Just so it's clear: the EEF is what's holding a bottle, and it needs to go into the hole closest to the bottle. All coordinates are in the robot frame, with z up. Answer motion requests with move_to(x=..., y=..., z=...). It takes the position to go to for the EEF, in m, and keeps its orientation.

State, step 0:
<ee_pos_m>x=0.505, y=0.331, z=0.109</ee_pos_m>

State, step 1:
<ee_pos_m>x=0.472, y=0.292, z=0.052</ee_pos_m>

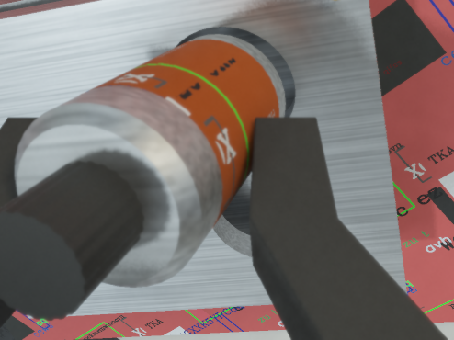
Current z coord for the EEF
0.052 m
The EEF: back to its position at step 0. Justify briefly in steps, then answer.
Now at x=0.472, y=0.292, z=0.052
Move by x=0.033, y=0.039, z=0.057
x: 0.472 + 0.033 = 0.505
y: 0.292 + 0.039 = 0.331
z: 0.052 + 0.057 = 0.109
Final answer: move_to(x=0.505, y=0.331, z=0.109)
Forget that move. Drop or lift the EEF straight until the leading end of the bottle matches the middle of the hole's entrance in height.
move_to(x=0.472, y=0.292, z=0.050)
